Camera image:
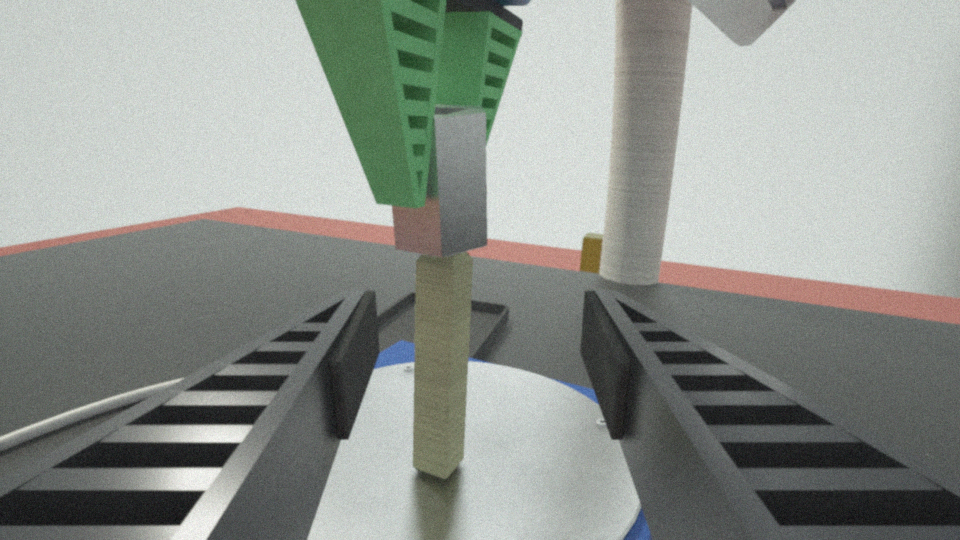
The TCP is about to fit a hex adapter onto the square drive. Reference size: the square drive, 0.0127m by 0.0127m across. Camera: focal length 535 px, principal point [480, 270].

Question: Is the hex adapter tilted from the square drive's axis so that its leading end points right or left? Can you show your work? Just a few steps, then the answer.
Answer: Leading end at [441, 239]
30 mm back along its center line: [436, 131]
If it were straight, that would be at [444, 130]
The difference has a component of 8.6 px left
At about 3.78 px/mm, that's 8.6 / 3.78 = 2.3 mm
Its top leans asin(2.3 / 30) = 4° that way, so its leading end points right
=> Right
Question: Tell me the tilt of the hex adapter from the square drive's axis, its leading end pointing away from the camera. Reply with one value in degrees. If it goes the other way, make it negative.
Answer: 8
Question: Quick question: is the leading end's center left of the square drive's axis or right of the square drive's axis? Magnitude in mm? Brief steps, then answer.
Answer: Leading end at [441, 239], square drive at [445, 252]
Gap along the axis ≈ 4.5 mm
Pushed straight on, it lands at [441, 254]
Its miss has a component of 4.0 px left
Scale that way ≈ 3.48 px/mm
Offset = 4.0 / 3.48 = 1.1 mm
=> Left, 1.1 mm
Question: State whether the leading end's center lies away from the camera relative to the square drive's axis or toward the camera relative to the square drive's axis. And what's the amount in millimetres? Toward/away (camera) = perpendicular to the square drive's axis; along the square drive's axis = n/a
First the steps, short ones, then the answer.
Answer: Leading end at [441, 239], square drive at [445, 252]
Gap along the axis ≈ 4.5 mm
Pushed straight on, it lands at [441, 254]
Its miss has a component of 1.8 px toward the camera
Scale that way ≈ 0.84 px/mm
Offset = 1.8 / 0.84 = 2.1 mm
=> Toward, 2.1 mm
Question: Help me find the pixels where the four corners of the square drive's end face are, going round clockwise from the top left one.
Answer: [420, 253], [438, 247], [469, 252], [452, 259]
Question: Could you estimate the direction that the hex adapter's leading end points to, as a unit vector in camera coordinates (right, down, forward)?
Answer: [0.02, 0.92, 0.40]
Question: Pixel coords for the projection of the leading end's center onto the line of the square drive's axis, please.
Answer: [445, 237]
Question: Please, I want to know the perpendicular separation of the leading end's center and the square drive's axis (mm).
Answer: 2.4 mm
